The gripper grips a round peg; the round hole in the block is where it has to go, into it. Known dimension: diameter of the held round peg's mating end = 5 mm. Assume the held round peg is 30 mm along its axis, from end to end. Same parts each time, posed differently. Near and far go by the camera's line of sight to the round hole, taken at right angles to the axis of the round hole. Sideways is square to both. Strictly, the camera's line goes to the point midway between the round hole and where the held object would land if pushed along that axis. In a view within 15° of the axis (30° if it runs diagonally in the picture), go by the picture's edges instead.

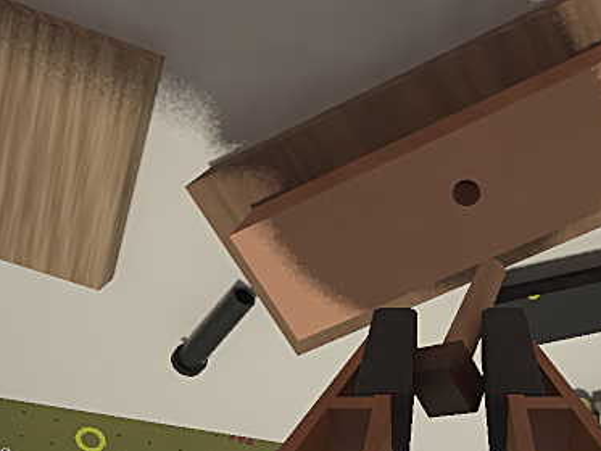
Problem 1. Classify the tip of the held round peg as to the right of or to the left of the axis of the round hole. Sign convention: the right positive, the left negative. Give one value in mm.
3.5
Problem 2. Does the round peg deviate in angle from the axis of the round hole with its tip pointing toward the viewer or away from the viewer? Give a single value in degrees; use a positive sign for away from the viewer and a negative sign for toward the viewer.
-4
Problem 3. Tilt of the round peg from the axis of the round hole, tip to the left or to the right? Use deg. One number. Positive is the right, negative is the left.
19

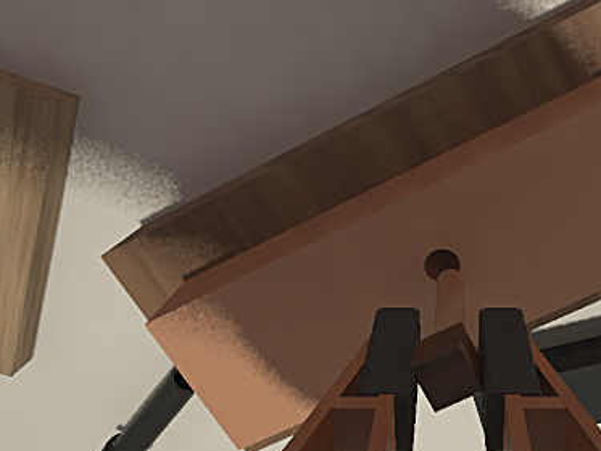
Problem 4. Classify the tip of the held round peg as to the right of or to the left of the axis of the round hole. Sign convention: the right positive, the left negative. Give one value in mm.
1.6
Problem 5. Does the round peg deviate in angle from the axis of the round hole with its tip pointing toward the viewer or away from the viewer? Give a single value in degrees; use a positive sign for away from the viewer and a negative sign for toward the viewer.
4
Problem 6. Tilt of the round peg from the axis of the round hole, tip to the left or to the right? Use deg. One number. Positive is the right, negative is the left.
1

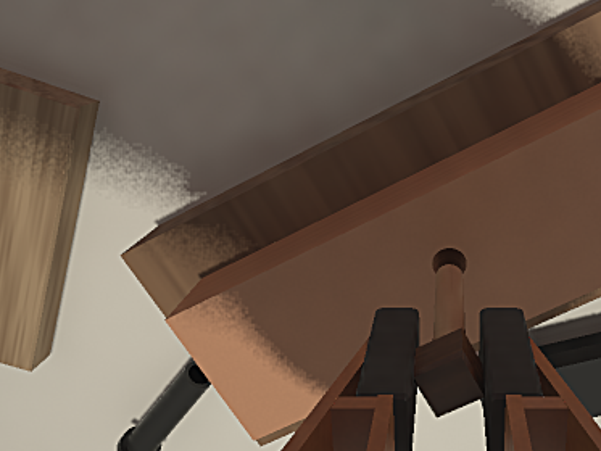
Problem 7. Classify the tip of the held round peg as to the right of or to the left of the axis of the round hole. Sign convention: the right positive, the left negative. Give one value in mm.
0.0
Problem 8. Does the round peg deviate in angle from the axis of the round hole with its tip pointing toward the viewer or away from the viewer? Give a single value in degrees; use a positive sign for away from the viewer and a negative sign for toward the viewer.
0
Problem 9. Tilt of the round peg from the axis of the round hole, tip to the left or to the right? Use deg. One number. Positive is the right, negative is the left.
0

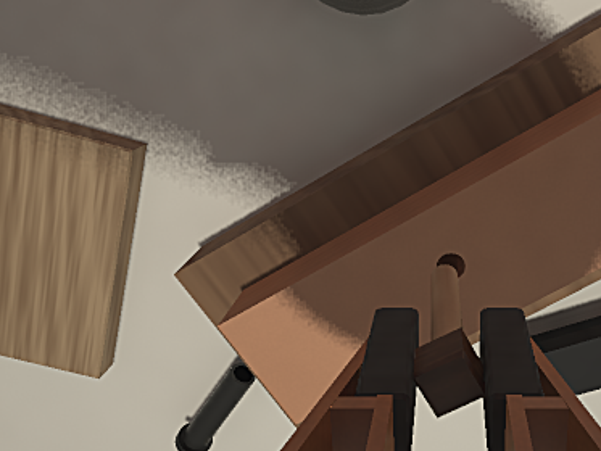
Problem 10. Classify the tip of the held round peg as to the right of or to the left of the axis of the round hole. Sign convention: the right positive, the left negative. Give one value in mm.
-1.4
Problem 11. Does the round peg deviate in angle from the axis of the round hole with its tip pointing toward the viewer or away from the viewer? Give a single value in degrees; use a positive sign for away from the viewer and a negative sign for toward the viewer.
0
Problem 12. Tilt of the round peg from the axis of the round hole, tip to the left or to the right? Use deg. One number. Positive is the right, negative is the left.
-2

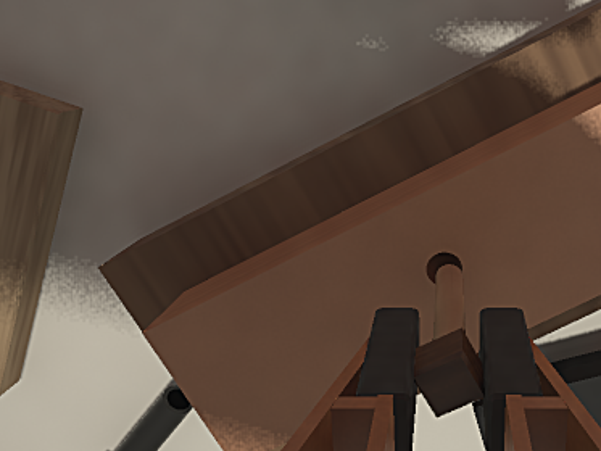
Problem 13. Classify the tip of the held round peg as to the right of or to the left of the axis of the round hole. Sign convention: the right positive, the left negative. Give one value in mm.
0.9
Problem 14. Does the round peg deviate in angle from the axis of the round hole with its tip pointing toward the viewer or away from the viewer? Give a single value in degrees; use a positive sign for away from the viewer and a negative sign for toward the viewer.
-4
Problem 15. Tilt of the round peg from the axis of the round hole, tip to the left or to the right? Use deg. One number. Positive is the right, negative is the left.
1

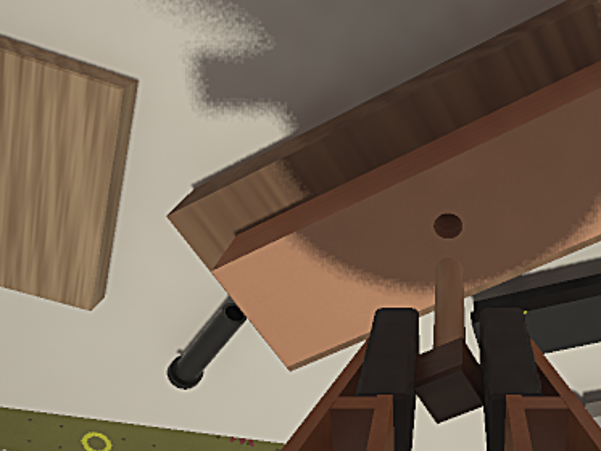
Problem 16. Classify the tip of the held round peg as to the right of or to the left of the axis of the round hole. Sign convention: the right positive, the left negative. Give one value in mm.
0.3
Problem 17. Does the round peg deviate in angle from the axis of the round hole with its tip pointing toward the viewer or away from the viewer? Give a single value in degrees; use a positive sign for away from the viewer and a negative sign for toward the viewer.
0
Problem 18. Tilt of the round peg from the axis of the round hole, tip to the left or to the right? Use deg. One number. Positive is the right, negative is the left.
0

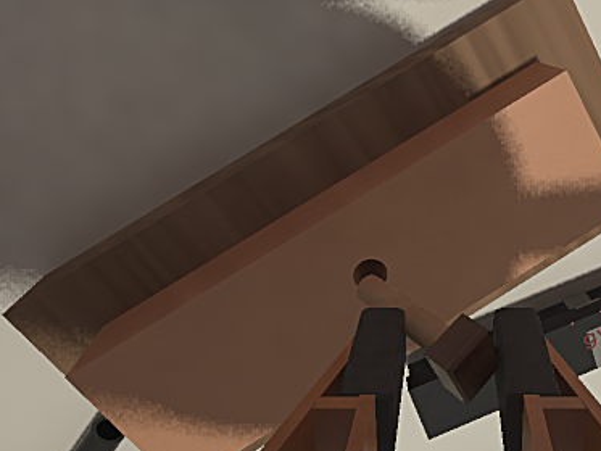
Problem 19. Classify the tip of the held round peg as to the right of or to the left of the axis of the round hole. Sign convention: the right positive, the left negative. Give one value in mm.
-0.5
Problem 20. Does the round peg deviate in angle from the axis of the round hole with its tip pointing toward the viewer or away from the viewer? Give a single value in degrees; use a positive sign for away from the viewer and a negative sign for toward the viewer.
0
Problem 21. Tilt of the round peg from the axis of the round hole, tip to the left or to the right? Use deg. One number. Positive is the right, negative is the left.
-28

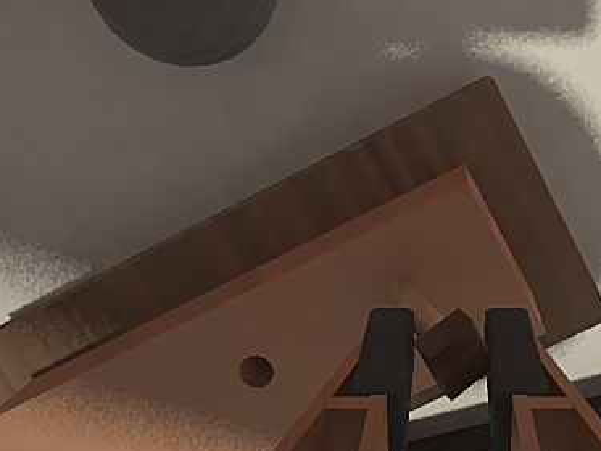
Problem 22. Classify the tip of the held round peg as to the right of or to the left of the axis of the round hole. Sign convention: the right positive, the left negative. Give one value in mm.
18.8
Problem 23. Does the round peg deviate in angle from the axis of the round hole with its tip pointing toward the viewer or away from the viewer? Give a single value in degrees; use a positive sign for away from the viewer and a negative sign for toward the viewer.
15
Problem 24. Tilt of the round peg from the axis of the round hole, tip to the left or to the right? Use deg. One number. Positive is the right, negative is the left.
-19
